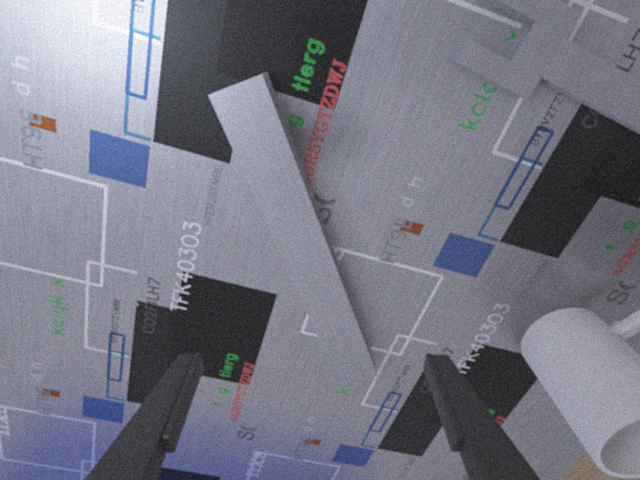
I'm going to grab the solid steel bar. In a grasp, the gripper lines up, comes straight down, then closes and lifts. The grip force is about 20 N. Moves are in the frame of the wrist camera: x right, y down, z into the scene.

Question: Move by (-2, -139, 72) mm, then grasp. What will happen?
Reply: The fingers miss it, and close on air.
